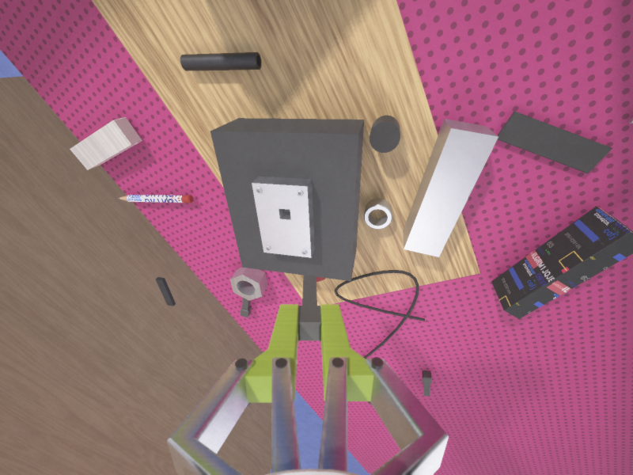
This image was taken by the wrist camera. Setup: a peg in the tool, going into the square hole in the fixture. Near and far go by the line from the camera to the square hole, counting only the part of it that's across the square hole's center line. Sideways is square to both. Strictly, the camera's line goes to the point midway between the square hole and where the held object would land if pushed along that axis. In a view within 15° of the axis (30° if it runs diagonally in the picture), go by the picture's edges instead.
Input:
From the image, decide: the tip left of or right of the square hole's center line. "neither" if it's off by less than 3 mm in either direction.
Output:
right
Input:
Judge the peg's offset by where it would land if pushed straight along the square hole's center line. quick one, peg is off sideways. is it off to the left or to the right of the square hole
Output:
to the right
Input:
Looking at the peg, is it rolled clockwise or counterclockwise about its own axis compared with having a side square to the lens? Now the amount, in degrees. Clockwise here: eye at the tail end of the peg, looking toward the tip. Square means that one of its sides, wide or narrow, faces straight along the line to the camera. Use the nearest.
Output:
Unclear from this view: probably between 4.0 degrees clockwise and 24.0 degrees counterclockwise. I'd look again from closer, or from another side.
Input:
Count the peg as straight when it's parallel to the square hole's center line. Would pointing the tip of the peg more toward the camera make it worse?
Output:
No
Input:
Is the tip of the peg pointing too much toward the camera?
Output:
No
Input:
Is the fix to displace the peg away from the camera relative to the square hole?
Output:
No
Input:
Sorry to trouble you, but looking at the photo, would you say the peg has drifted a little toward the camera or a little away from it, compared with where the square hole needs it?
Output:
away
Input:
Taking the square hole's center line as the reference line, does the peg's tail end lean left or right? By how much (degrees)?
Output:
right, 7.7 degrees
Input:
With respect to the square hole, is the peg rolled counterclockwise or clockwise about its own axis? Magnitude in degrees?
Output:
Unclear from this view: somewhere between 10.0 degrees clockwise and 18.0 degrees counterclockwise. I'd look again from closer, or from another side.
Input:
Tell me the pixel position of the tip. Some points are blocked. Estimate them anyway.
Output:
[309, 280]
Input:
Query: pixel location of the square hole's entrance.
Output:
[284, 214]
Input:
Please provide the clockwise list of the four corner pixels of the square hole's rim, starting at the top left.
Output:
[278, 208], [289, 209], [290, 219], [279, 218]
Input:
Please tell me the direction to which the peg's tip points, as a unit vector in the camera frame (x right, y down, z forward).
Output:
[-0.02, -0.38, 0.93]
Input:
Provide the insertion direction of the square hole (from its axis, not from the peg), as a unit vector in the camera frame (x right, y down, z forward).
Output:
[0.22, -0.55, 0.81]
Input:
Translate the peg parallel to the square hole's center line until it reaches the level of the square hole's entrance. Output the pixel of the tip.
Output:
[325, 236]
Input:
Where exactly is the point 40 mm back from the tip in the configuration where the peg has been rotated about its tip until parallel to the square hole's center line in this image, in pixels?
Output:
[291, 331]
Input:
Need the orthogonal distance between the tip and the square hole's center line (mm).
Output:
36.7 mm
